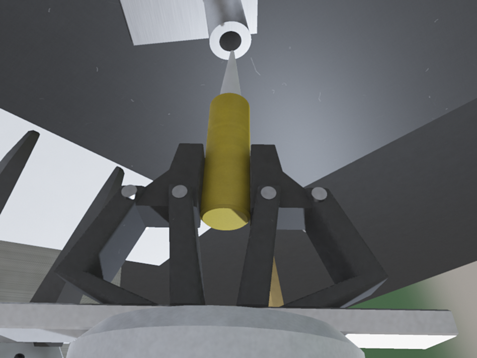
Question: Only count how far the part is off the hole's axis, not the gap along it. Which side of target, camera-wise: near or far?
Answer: Far.
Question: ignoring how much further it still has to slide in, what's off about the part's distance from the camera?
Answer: it's too far
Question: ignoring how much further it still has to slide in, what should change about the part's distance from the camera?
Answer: make it closer
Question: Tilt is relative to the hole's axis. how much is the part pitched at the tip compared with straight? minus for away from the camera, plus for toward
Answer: -2°
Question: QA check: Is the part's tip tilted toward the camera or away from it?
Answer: The tip is tilted 2° away from the camera.
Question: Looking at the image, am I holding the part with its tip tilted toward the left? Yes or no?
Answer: No
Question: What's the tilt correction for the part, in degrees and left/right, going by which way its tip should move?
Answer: 8° left
